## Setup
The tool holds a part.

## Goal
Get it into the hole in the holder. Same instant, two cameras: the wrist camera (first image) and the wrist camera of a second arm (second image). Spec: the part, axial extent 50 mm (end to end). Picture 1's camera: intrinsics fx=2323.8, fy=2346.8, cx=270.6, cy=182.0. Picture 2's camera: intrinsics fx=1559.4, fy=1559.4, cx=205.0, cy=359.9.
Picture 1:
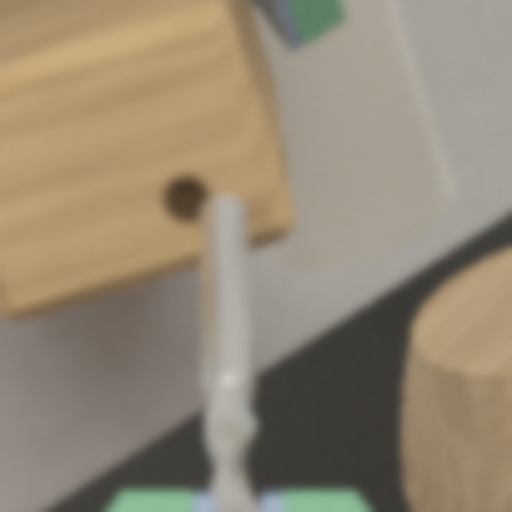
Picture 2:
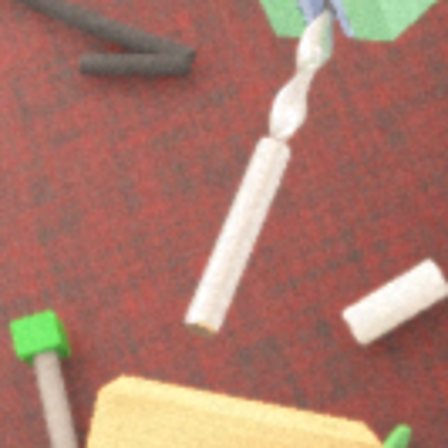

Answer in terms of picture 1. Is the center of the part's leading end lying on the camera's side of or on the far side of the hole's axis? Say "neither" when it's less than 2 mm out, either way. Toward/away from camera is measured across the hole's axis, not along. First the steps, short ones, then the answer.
Picture 1: leading end at (223, 210), hole at (186, 202)
Picture 2: leading end at (199, 330), hole at (215, 407)
Let g be the gap along the axis, d the offset away from picture 1's camera, and s the offset to the right in picture 1
s ≈ 2.8 mm
In picture 1 it looks 0.6 mm out along the axis: 0.27 g + 0.96 d - 0.03 s = 0.6
In picture 2 it looks 7.0 mm out along the axis: 1.0 g - 0.07 d - 0.04 s = 7.0
Solving: g = 7.0 mm, d = -1.3 mm
Answer: neither
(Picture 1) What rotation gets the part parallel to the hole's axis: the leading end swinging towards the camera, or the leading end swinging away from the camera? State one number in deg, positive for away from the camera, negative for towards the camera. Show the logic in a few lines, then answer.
Leading end at (223, 210)
30 mm back along its center line: (233, 472)
If it were straight, that would be at (228, 341)
The difference has a component of 139.1 px away from the camera
At about 14.53 px/mm, that's 139.1 / 14.53 = 9.6 mm
Its rear end leans asin(9.6 / 30) = 19° that way, so its leading end points towards the camera
Answer: 19
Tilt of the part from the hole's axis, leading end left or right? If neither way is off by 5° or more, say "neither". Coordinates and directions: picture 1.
neither
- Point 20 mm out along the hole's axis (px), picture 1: (186, 280)
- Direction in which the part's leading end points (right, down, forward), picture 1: [-0.04, -0.56, 0.83]
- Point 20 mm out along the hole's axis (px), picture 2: (258, 210)
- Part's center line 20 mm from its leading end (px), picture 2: (267, 165)
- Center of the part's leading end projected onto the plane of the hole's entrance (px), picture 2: (183, 400)
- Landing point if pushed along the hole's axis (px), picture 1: (222, 186)
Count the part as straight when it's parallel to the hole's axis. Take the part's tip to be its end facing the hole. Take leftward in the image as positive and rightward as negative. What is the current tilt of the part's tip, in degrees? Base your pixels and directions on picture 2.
9°
